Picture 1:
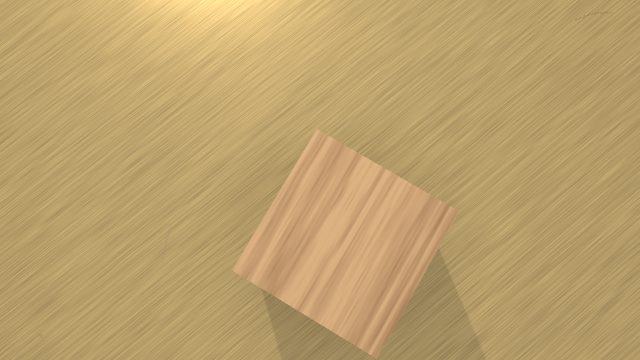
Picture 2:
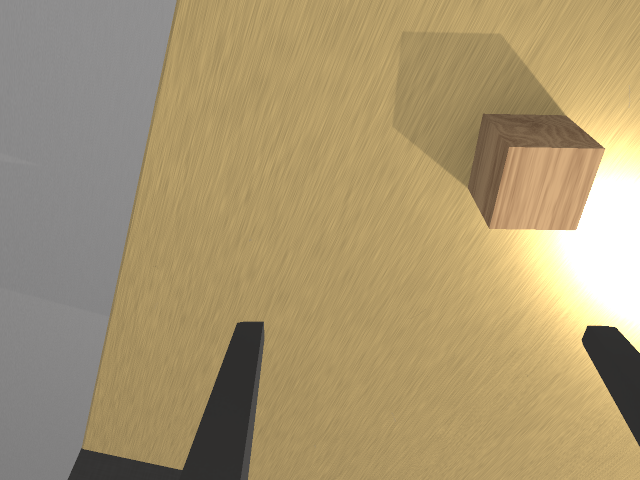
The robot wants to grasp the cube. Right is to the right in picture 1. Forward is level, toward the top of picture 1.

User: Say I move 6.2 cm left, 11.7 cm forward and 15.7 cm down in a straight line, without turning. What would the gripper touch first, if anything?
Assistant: Nothing
